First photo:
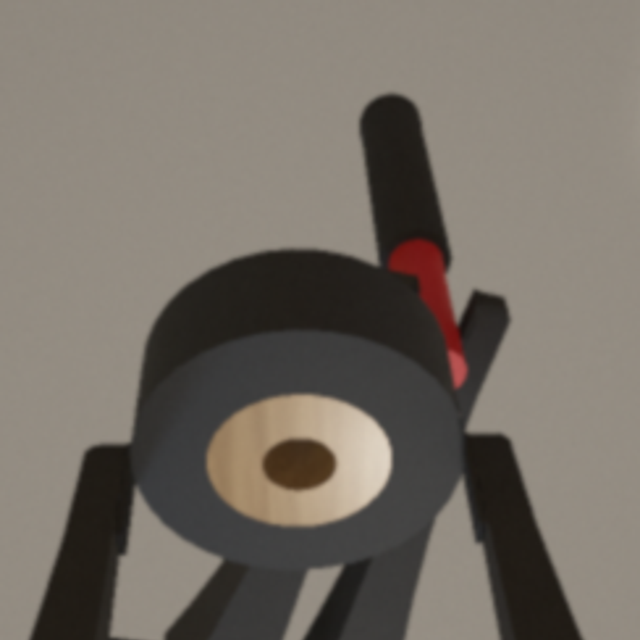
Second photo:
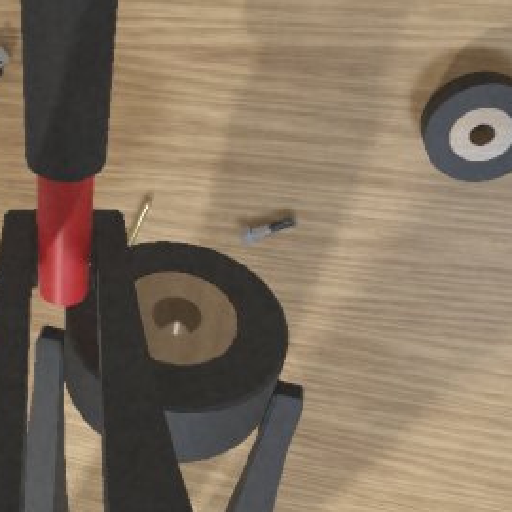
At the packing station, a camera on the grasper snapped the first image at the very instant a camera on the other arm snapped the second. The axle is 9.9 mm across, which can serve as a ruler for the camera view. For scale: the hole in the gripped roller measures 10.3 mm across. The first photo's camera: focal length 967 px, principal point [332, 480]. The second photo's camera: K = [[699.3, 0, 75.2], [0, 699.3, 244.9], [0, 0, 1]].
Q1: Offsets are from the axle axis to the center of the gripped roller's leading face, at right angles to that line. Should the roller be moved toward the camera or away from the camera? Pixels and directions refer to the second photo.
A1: toward the camera
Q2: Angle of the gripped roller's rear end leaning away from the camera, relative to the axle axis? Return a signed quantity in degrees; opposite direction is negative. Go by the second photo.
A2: 0
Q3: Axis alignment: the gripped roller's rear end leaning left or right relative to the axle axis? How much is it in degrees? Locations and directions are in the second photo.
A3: 0°
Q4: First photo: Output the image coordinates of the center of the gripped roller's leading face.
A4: [296, 377]
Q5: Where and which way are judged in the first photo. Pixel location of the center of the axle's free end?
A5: [436, 373]
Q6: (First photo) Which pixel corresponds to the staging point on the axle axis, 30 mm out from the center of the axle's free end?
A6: [461, 510]
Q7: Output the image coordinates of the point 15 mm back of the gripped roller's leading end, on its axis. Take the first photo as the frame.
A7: [299, 446]
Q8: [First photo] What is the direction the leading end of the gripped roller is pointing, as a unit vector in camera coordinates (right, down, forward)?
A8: [-0.05, -0.72, 0.69]
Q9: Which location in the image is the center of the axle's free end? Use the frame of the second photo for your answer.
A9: [63, 287]
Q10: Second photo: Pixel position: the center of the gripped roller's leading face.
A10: [176, 315]
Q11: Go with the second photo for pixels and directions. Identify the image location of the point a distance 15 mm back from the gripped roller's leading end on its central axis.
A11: [168, 359]
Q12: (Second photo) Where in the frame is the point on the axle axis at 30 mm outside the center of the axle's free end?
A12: [61, 376]
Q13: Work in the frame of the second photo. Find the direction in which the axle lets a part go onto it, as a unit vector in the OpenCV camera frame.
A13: [0.03, -0.72, -0.69]
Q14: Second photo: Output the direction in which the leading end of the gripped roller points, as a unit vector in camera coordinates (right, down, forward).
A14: [0.03, -0.72, -0.69]
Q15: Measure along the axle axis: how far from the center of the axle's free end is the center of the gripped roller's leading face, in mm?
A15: 7.8 mm
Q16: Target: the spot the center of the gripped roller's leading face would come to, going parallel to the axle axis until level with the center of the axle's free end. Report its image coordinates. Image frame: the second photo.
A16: [181, 289]
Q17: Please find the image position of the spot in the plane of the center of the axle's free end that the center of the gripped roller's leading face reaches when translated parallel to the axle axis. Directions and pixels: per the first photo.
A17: [295, 345]
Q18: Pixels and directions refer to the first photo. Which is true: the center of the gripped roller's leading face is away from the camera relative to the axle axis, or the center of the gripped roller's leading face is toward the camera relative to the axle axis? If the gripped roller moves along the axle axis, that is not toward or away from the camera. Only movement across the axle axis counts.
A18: toward
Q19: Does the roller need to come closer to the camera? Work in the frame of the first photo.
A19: No.
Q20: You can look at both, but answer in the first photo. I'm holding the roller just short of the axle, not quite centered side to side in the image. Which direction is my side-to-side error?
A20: Leftward.
